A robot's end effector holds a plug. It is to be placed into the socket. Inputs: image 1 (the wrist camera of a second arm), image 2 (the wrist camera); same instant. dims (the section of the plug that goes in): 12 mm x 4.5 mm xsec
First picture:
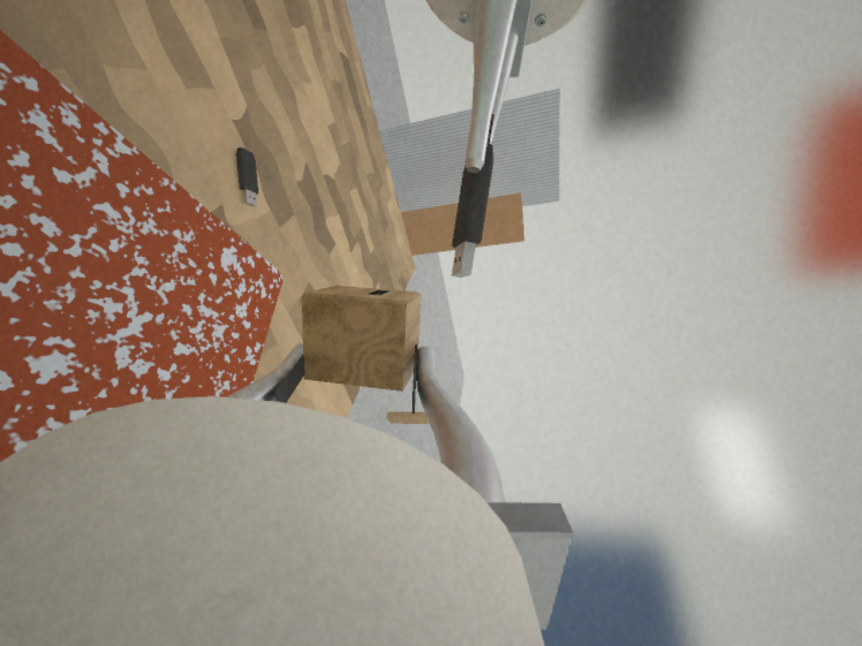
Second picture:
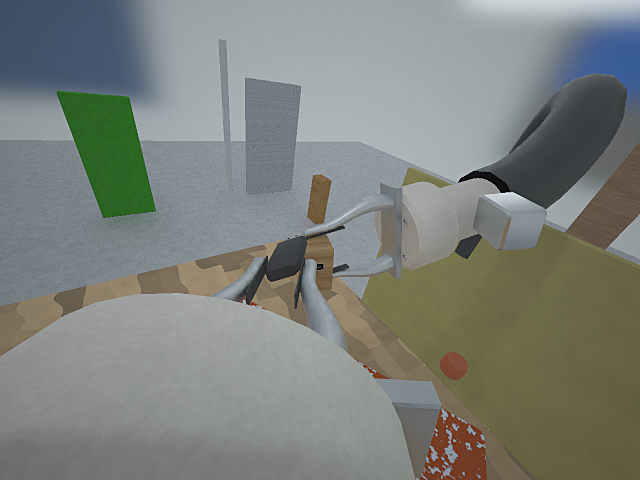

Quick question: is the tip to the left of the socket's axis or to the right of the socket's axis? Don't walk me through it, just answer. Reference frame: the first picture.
Right

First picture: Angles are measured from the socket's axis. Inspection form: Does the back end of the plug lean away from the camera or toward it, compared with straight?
The back end leans 12° away from the camera.

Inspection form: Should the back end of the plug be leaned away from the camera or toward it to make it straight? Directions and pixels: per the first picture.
The back end should be leaned 12° toward the camera.

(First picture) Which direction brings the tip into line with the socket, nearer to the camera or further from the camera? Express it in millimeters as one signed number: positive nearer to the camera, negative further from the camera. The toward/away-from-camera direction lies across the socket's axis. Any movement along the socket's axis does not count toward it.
9.9

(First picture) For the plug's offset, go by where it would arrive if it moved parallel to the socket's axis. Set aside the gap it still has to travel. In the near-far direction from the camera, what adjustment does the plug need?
Move it nearer the camera.

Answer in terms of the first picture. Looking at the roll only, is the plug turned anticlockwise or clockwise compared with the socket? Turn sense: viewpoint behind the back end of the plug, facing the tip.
Anticlockwise

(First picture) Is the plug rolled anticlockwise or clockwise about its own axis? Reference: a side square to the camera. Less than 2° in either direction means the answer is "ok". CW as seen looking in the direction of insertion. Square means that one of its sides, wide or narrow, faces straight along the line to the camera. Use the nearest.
Anticlockwise

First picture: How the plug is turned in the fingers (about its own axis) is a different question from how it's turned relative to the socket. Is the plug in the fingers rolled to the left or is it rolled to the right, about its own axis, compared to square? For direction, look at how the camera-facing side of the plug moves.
Right
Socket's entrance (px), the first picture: (378, 292)
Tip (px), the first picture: (460, 275)
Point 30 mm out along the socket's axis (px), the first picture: (381, 205)
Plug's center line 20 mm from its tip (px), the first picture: (468, 224)
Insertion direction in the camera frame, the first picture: [-0.06, 0.97, 0.22]
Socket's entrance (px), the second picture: (315, 267)
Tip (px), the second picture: (294, 237)
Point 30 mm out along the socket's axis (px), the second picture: (323, 291)
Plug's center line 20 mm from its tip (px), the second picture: (290, 249)
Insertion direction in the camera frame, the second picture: [-0.19, -0.41, 0.89]
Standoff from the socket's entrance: 7.1 mm
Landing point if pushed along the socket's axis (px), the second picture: (293, 233)
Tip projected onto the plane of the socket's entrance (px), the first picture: (459, 293)
